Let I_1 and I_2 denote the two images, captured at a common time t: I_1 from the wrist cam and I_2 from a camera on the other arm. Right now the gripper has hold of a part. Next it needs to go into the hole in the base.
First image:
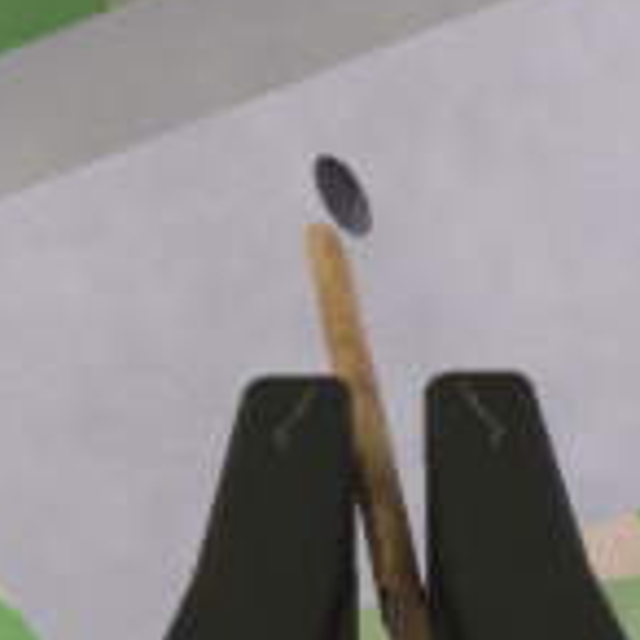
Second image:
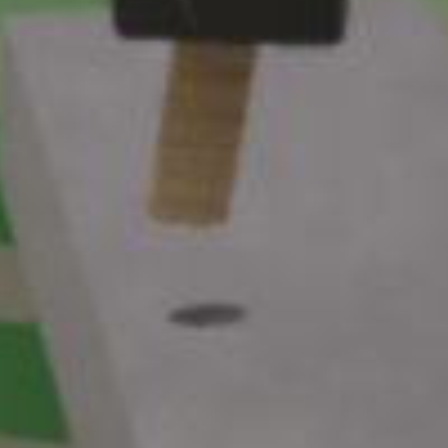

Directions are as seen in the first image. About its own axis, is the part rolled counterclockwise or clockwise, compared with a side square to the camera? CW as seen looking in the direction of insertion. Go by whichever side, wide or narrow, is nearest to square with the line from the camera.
counterclockwise
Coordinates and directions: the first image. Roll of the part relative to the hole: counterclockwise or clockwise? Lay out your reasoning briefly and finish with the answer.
Across its leading end, its midline runs from x=310, y=265 to x=348, y=254
Matched to the hole, that would run from x=311, y=267 to x=347, y=252
So it's rolled about 8° clockwise
Final answer: clockwise
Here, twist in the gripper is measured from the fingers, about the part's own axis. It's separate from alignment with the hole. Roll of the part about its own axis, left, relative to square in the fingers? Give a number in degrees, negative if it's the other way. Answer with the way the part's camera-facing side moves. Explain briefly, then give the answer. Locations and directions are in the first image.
Across its leading end, its midline runs from x=310, y=265 to x=348, y=254
Square in the fingers, that would run from x=309, y=261 to x=349, y=257
So it's rolled about 14° left
Final answer: 14
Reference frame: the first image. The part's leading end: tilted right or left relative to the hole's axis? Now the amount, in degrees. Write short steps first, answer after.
Leading end at x=329, y=259
30 mm back along its center line: x=397, y=577
If it were straight, that would be at x=354, y=565
The difference has a component of 42.6 px right
At about 17.24 px/mm, that's 42.6 / 17.24 = 2.5 mm
Its tail end leans asin(2.5 / 30) = 5° that way, so its leading end points left
Final answer: left, 5°
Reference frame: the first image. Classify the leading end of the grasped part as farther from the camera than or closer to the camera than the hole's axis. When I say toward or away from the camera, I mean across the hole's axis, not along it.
closer
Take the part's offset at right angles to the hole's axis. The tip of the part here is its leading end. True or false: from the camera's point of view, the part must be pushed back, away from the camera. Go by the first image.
True
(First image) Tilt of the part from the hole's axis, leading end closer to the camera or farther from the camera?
closer
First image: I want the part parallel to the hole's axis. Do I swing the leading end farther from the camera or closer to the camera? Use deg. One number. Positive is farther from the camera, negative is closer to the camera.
3
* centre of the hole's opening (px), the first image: x=343, y=196
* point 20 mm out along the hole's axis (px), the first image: x=358, y=370
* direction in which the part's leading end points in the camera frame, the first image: [-0.16, -0.62, 0.77]
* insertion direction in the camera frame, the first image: [-0.07, -0.59, 0.80]
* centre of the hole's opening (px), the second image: x=209, y=315
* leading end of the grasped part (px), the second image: x=187, y=218
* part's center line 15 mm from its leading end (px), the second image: x=211, y=69
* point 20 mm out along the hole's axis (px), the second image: x=229, y=133
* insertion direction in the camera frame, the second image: [-0.07, 0.82, 0.57]
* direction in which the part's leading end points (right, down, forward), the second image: [-0.13, 0.85, 0.51]
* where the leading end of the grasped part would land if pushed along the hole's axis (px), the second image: x=176, y=319
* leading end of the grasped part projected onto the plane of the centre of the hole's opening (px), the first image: x=321, y=165
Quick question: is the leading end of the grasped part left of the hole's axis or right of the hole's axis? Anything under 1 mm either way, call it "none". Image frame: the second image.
left
